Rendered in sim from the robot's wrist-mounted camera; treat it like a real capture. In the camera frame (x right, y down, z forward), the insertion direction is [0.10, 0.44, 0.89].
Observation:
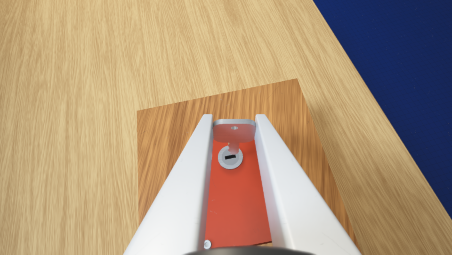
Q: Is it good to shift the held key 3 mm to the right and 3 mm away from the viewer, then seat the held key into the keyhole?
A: No. That move goes the wrong way. Swing the held key's rear end 6° to the left, pivoting on its tip. Turn it 10° anticlockwise, as seen from its rear end. Move the held key 3 mm to the left and 3 mm away from the viewer. Then guide it straight in.
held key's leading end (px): (232, 153)
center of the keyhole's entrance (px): (230, 156)
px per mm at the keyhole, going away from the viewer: 1.2
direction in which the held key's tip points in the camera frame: [0.00, 0.46, 0.89]
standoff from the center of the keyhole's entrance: 13 mm
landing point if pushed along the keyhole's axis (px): (234, 159)
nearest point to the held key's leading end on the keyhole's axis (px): (228, 151)
